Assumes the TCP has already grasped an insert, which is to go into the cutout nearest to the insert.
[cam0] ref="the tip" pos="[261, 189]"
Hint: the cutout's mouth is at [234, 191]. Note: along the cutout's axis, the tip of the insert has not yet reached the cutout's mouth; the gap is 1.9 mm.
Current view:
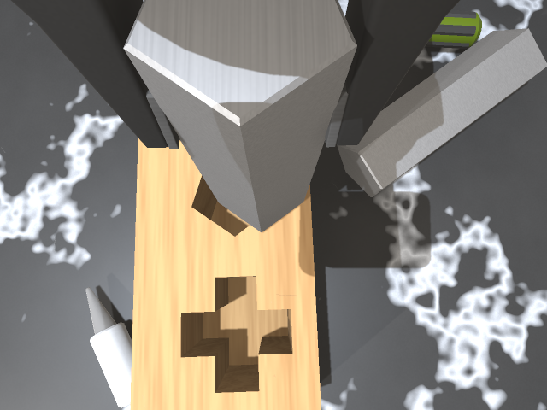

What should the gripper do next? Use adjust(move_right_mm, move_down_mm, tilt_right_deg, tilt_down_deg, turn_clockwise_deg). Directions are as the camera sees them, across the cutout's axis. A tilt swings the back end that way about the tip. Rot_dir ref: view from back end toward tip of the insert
adjust(-12.0, 0.7, 0, 2, -1)

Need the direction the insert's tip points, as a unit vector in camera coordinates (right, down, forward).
[0.00, 0.21, 0.98]

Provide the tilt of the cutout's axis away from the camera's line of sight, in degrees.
13°

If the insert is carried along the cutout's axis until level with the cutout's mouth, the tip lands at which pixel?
[261, 190]

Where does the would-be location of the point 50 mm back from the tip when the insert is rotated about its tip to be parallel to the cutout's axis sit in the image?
[256, 155]
